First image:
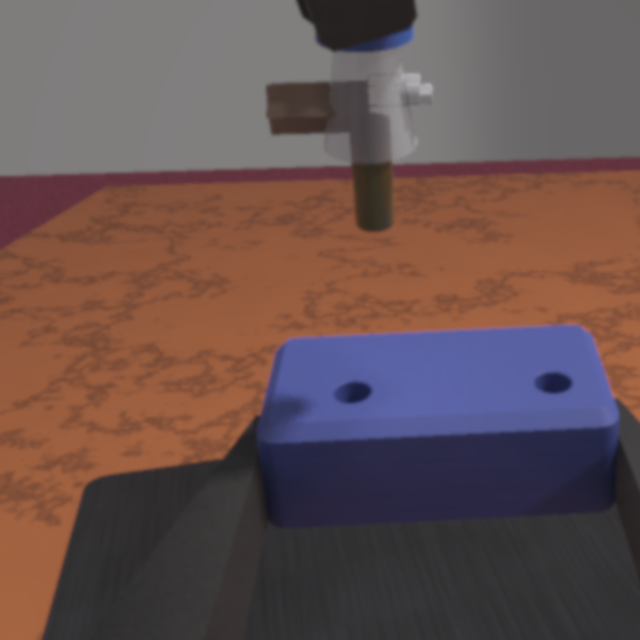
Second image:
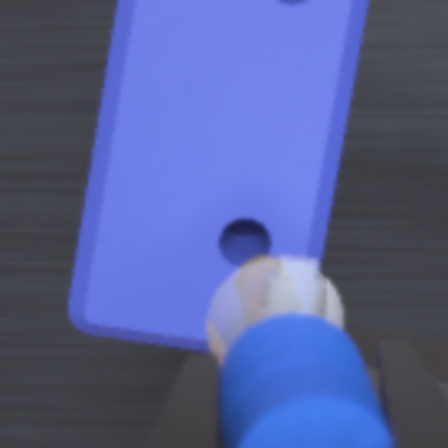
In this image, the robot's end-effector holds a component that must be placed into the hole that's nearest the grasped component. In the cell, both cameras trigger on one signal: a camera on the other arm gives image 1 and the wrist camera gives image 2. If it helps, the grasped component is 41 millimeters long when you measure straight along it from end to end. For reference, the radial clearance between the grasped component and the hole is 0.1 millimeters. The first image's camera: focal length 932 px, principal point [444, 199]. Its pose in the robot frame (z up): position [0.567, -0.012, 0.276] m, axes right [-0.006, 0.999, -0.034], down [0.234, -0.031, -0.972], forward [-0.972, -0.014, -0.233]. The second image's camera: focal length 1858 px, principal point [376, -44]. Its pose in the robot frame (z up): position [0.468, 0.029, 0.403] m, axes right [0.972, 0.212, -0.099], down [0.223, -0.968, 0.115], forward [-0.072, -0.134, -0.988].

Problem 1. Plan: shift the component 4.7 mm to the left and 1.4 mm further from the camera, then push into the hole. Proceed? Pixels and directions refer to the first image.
No. Swing the component's back end 4.5 degrees further from the camera, pivoting on its tip. Then make that move, and guide it straight in.
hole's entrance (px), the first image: [352, 391]
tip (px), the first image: [375, 223]
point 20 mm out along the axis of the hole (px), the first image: [340, 261]
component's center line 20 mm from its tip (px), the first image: [366, 71]
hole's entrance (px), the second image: [245, 243]
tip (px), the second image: [263, 281]
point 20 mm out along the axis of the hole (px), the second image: [244, 310]
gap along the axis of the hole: 25.7 mm
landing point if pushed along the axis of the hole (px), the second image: [262, 199]
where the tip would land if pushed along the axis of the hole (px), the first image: [387, 394]
